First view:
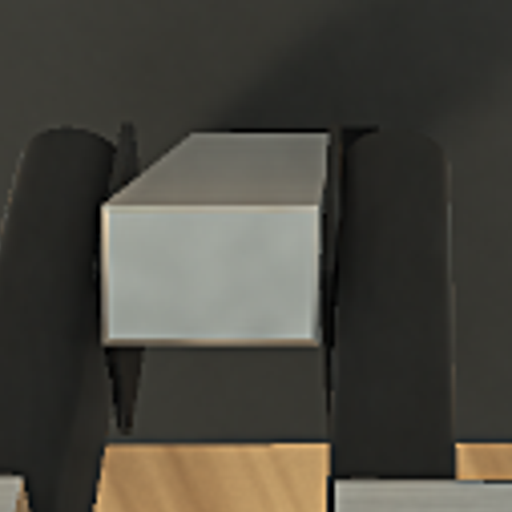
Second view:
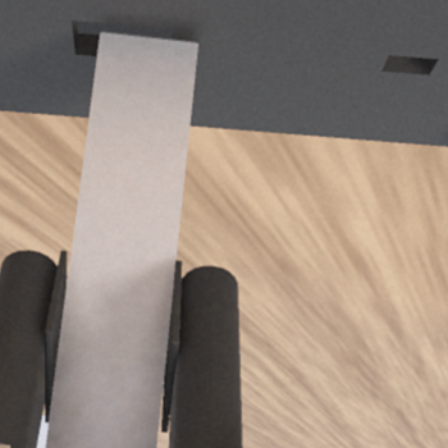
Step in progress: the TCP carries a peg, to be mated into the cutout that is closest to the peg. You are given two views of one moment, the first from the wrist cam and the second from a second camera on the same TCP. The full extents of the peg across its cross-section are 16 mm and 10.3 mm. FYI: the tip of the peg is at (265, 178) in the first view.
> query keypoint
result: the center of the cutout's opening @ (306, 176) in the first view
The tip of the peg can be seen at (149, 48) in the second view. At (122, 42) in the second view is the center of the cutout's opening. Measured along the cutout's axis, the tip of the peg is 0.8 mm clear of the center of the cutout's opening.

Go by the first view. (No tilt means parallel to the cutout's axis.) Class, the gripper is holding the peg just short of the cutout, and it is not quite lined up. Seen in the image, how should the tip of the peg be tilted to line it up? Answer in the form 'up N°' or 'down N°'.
up 6°

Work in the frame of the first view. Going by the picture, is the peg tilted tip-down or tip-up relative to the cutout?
tip-down

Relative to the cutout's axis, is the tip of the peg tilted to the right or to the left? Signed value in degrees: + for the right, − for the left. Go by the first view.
-1
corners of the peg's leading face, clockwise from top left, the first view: (198, 137), (331, 137), (331, 218), (199, 218)
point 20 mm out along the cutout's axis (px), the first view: (294, 216)
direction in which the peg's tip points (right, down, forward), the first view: [0.02, -0.04, 1.00]
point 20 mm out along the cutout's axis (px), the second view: (111, 150)
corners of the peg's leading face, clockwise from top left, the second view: (104, 31), (195, 41), (191, 64), (105, 55)
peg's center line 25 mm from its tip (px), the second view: (132, 190)
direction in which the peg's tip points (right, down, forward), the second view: [0.10, -0.96, 0.26]
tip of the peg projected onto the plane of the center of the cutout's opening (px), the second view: (149, 44)
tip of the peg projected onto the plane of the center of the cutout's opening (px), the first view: (266, 176)

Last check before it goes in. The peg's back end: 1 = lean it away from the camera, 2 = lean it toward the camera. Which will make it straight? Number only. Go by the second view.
2
